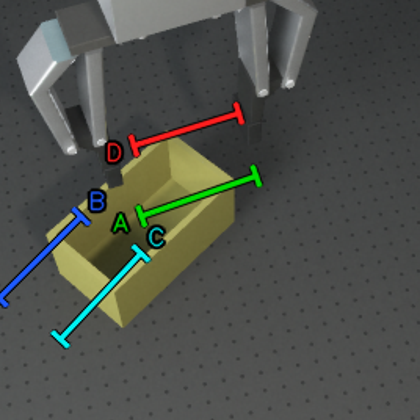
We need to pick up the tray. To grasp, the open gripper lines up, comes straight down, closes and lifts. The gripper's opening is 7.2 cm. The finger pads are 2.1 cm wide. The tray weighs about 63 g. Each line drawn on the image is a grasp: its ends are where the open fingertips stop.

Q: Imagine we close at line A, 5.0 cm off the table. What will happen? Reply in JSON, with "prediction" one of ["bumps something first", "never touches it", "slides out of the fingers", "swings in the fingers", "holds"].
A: {"prediction": "never touches it"}
